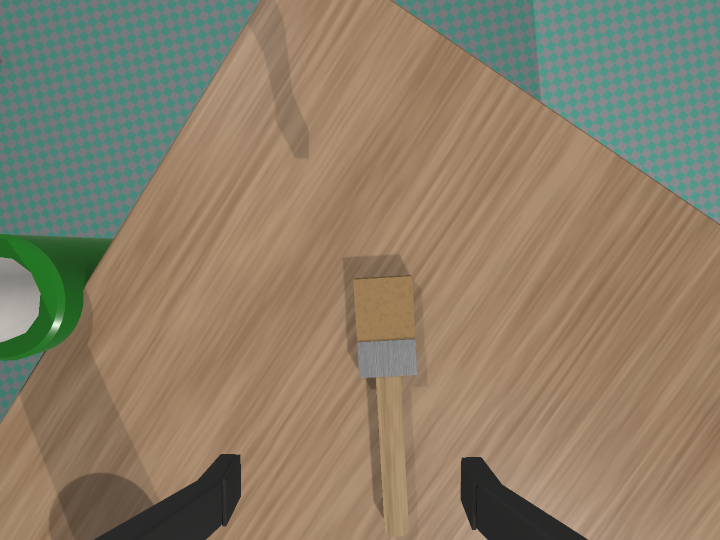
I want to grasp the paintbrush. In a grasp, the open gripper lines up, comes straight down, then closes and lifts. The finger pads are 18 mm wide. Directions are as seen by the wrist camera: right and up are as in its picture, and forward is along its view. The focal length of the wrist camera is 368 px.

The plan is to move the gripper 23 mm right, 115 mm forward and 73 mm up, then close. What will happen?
It's held firmly, and lifts cleanly.

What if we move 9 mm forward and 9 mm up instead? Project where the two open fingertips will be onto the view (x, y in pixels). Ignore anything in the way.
(247, 442) and (455, 445)

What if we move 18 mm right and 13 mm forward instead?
(290, 458) and (492, 461)

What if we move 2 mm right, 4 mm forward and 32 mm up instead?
(249, 395) and (462, 398)
